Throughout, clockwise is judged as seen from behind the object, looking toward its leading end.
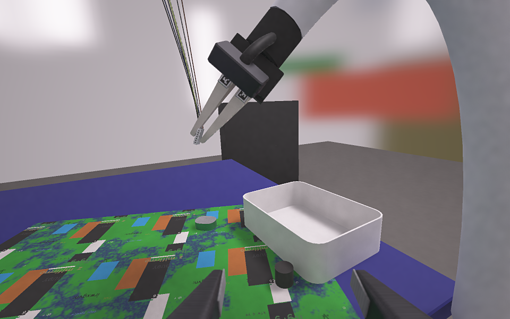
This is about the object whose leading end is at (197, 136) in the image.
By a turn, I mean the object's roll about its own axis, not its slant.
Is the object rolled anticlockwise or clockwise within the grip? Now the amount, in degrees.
20° clockwise
